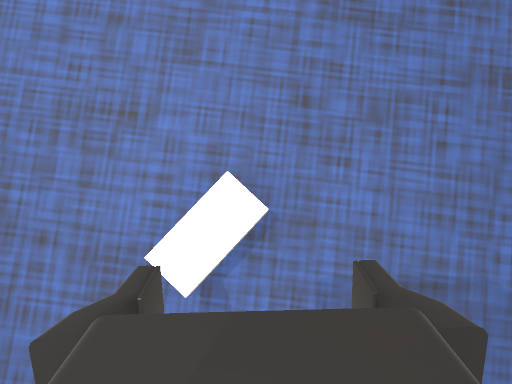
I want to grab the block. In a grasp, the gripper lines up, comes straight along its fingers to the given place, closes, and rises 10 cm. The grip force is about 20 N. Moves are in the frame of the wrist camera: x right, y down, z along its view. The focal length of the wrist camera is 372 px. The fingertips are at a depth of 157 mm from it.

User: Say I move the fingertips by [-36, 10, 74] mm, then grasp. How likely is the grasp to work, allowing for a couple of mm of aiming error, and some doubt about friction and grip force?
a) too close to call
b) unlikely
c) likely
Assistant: a

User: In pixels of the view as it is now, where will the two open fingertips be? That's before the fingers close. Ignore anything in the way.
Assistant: [135, 274] and [264, 270]

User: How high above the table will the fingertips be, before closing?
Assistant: 13 mm

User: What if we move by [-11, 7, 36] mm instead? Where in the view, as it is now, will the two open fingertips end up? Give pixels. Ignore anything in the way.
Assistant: [158, 283] and [312, 279]

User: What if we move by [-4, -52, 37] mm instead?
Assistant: [172, 171] and [326, 167]

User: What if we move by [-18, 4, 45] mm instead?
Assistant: [150, 273] and [298, 270]

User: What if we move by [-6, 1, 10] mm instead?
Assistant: [154, 285] and [332, 281]
